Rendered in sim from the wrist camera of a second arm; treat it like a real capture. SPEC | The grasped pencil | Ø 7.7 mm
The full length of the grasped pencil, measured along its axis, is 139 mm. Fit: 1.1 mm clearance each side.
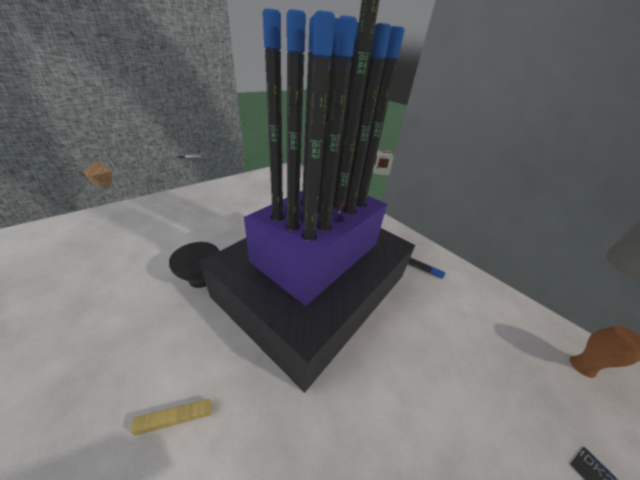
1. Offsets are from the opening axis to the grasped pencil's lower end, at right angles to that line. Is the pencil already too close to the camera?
No

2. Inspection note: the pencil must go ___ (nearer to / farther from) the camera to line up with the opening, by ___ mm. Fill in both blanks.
Nearer to, 3.9 mm

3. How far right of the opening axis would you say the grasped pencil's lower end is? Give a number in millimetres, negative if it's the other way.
0.0

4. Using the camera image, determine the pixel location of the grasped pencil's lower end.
[338, 213]

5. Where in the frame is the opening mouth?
[337, 218]

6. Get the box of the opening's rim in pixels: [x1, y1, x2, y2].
[330, 214, 344, 222]

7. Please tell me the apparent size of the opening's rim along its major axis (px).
14 px

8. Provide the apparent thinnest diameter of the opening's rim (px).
8 px

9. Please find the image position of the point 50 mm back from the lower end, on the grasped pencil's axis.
[349, 142]

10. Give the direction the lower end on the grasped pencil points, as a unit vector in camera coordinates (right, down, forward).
[-0.08, 0.78, 0.63]

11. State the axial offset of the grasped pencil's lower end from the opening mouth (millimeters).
1.9 mm

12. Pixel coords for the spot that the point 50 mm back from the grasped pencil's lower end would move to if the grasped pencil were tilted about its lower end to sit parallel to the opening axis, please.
[349, 142]

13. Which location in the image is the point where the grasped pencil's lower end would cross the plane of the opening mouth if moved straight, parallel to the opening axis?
[338, 215]
